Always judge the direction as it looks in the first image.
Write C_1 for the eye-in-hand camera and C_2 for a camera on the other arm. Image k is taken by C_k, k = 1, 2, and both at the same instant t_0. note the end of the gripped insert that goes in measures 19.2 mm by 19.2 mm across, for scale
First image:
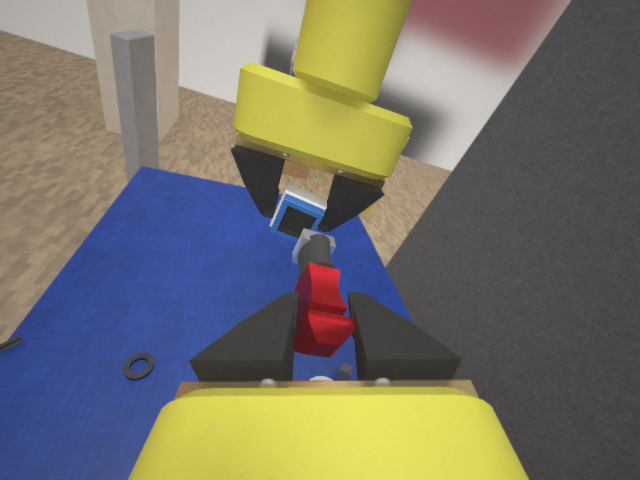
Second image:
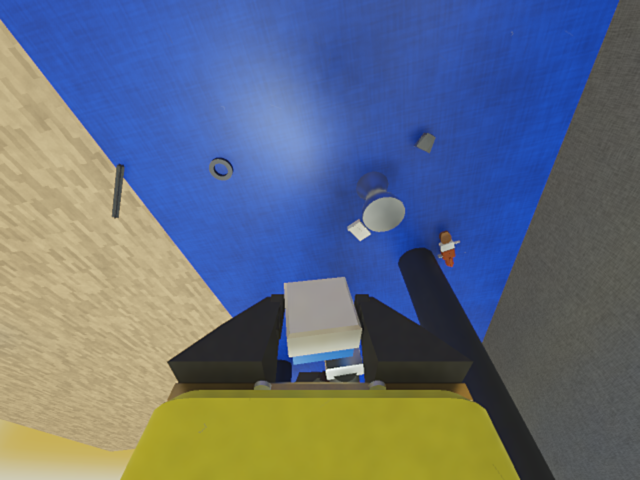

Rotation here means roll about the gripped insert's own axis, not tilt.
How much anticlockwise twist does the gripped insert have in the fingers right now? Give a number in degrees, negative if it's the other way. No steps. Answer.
-24
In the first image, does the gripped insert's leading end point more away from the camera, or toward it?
away
